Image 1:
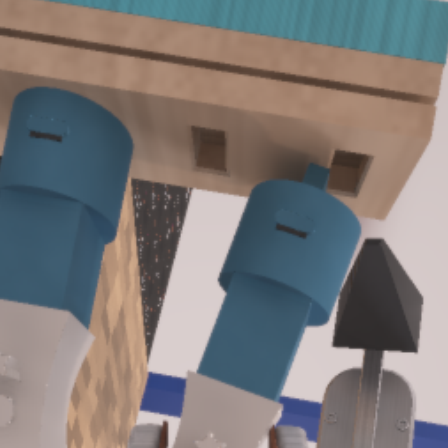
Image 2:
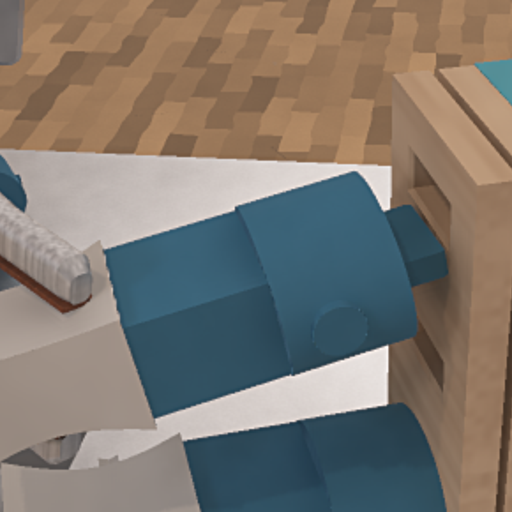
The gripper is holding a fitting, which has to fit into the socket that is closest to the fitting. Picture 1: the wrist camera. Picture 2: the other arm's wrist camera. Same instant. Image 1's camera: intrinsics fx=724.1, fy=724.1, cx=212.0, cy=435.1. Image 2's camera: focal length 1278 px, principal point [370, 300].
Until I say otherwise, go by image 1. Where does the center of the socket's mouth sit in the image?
[345, 175]

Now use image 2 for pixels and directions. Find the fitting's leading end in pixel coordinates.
[429, 238]

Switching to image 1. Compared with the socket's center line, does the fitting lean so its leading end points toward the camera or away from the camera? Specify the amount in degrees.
0 degrees

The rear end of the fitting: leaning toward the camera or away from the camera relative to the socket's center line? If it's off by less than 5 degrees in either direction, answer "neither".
neither

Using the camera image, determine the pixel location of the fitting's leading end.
[317, 182]

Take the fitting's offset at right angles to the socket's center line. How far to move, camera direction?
3 mm toward the camera.

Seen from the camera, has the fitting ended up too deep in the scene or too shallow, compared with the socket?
Too deep

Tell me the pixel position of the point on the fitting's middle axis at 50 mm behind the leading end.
[236, 398]

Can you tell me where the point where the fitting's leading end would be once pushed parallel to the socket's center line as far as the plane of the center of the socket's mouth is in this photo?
[318, 178]

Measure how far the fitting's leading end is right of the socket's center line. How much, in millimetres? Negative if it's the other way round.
-5

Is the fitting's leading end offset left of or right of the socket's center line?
Left

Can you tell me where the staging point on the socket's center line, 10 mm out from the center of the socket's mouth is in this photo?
[337, 221]

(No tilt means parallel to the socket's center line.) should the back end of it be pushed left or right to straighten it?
right

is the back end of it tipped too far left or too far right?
left

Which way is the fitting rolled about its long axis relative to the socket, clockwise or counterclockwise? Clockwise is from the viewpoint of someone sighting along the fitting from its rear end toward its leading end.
Counterclockwise

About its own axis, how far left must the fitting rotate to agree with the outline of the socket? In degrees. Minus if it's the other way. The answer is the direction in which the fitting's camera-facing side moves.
-3

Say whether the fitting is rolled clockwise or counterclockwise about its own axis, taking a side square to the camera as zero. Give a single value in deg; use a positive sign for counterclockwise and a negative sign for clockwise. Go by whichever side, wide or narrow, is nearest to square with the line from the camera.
5

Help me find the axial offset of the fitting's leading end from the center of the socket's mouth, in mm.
1 mm

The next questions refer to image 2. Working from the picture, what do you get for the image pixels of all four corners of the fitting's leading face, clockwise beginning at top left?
[411, 204], [444, 249], [448, 273], [415, 227]

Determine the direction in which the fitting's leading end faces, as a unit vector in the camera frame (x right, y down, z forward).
[0.94, -0.30, 0.15]

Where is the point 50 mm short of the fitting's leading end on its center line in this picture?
[122, 333]

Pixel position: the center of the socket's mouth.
[428, 197]

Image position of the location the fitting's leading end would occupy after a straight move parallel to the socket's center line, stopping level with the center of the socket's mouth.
[434, 237]
